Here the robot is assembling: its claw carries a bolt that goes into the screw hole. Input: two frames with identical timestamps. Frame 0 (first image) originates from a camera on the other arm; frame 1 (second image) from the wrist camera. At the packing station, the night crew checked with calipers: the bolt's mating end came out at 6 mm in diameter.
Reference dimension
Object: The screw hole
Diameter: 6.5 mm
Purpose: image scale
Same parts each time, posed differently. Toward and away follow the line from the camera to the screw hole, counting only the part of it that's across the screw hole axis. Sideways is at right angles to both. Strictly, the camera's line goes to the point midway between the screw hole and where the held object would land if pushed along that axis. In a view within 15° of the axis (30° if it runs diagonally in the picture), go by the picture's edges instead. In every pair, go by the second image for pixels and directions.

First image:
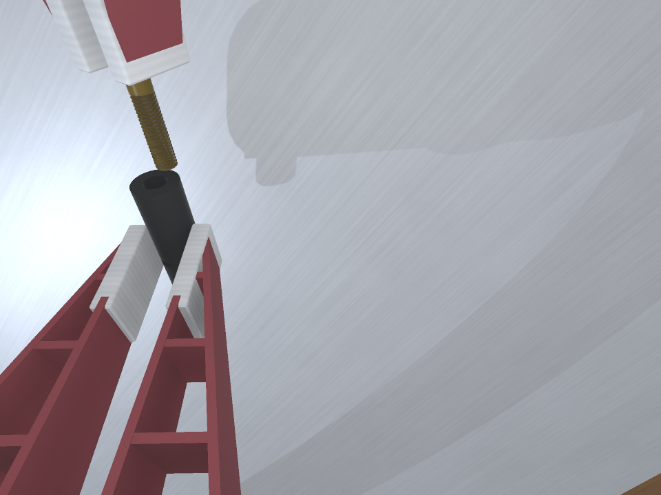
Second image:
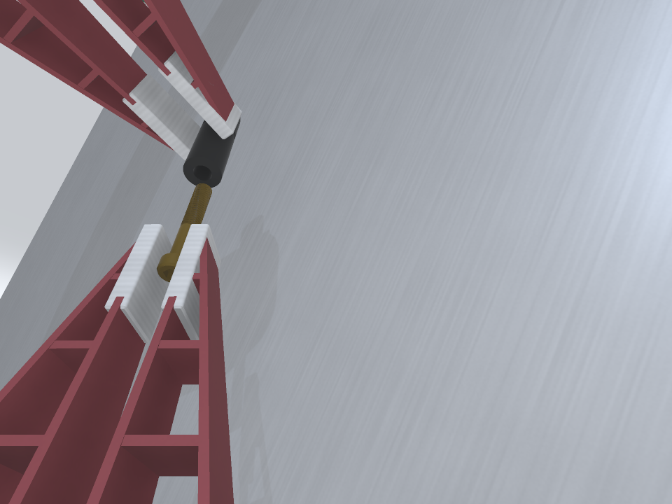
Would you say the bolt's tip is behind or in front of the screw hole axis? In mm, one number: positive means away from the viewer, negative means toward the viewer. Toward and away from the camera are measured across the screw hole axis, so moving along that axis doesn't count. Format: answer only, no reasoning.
5
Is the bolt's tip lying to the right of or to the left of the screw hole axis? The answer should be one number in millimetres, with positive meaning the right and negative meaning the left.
2
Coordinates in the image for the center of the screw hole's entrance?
(202, 173)

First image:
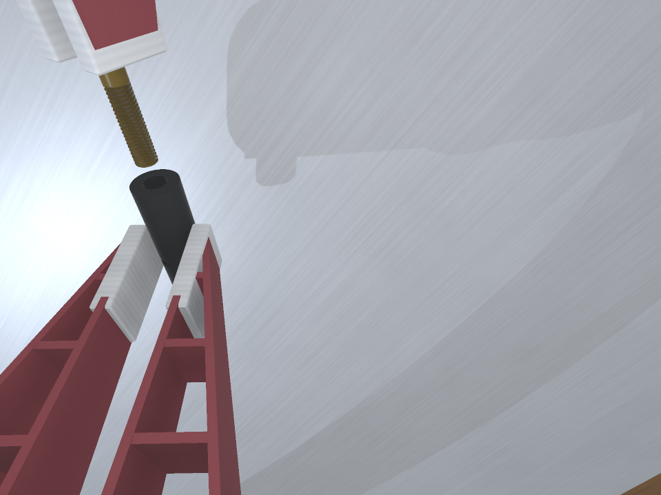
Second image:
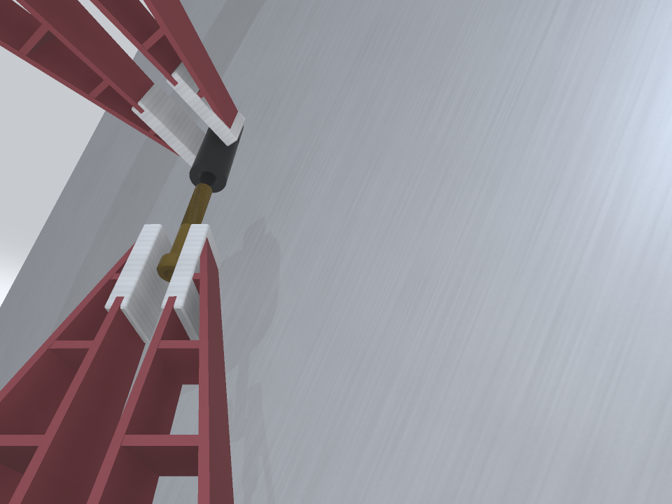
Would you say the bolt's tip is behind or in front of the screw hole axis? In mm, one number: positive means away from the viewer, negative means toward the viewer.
0
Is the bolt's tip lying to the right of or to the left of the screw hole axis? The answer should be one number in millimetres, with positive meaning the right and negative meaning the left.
0
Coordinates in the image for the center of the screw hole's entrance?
(207, 178)

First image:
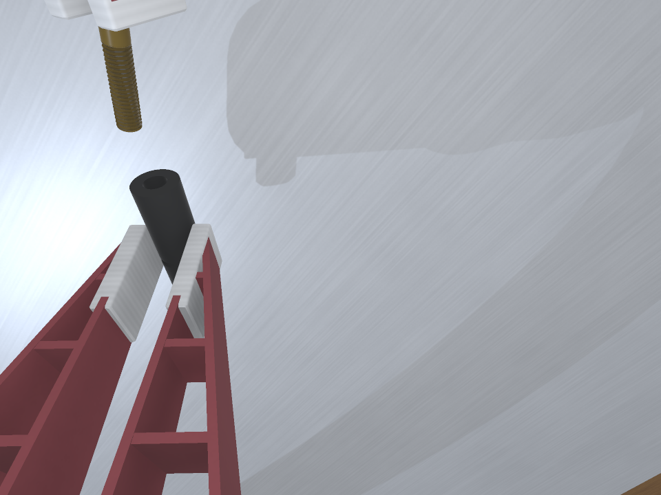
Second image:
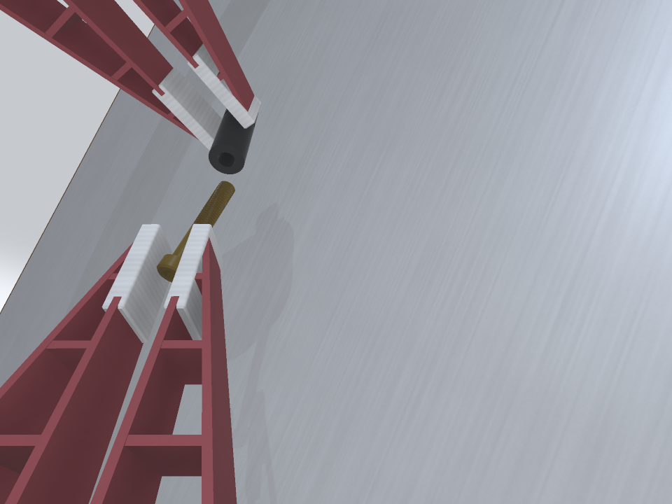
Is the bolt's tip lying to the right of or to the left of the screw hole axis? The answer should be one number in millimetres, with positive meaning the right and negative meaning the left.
3
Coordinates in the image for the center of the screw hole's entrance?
(226, 159)

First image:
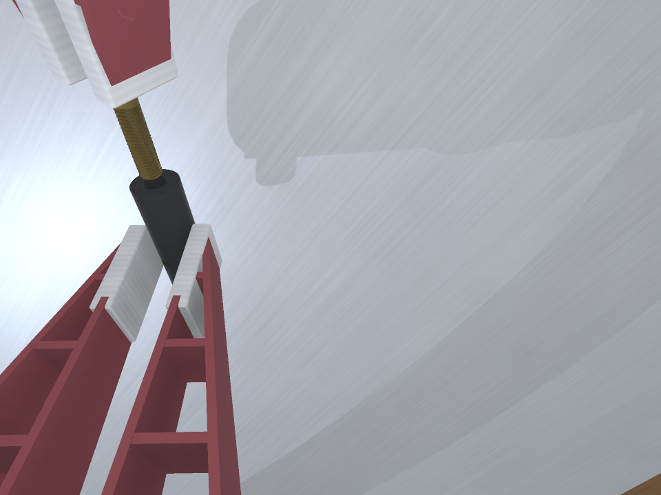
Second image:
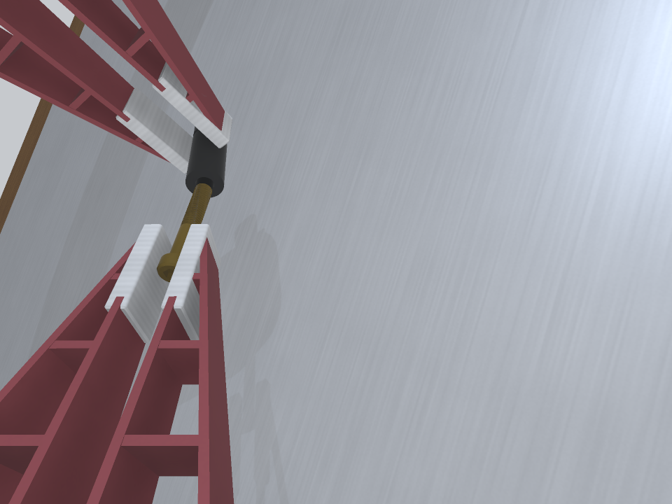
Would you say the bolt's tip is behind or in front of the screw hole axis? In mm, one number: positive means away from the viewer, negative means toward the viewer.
0
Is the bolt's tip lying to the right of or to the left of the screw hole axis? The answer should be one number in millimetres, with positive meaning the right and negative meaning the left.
0
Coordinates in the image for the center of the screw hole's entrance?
(204, 184)

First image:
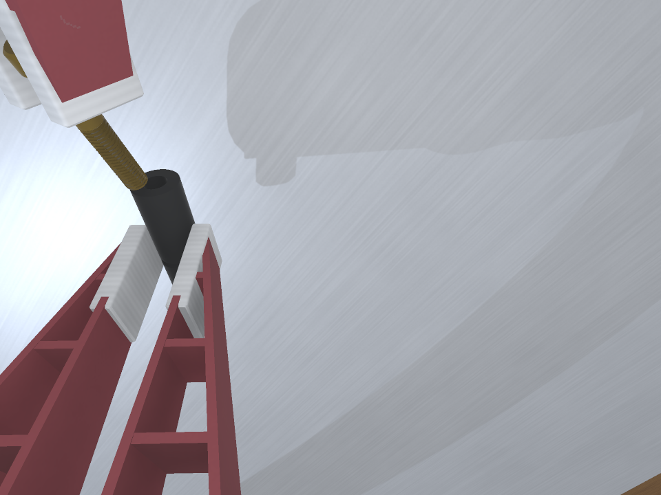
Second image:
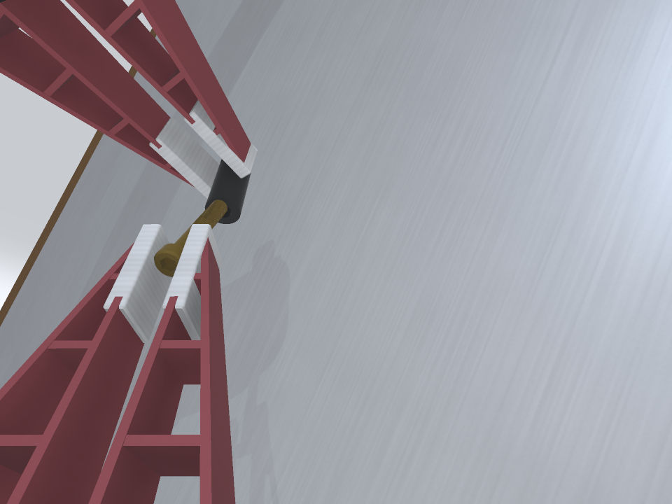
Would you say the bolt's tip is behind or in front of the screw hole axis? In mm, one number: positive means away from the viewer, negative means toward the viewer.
-4
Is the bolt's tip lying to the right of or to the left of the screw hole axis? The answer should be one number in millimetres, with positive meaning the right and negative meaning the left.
-1
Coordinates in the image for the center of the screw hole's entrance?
(222, 211)

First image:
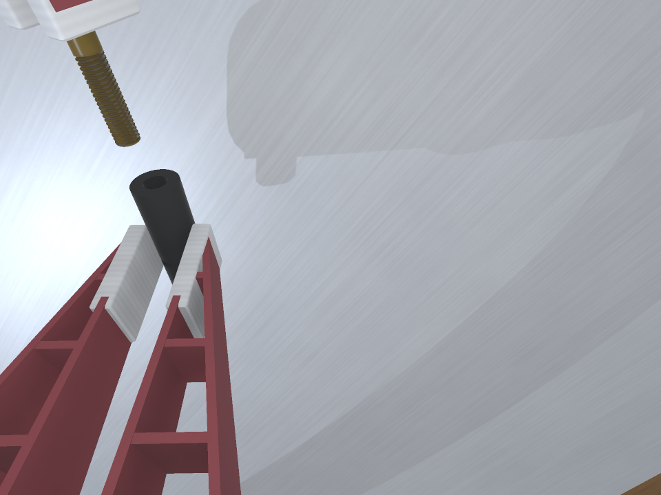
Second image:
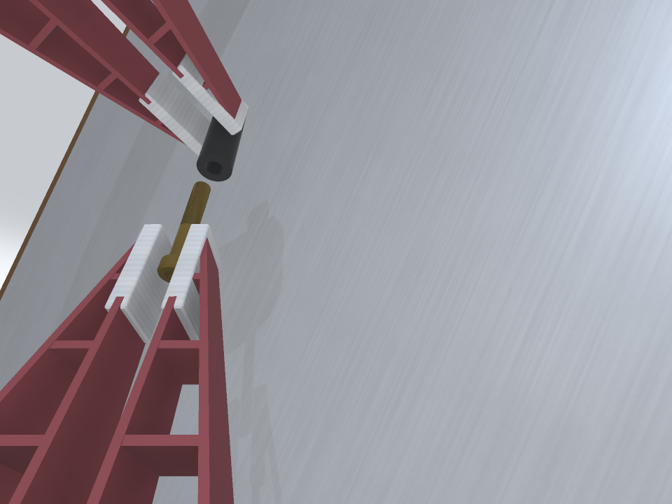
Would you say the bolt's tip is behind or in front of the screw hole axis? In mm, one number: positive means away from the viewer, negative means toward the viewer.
-2
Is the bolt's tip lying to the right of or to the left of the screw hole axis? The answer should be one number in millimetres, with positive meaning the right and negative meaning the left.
-2
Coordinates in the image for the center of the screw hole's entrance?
(214, 168)
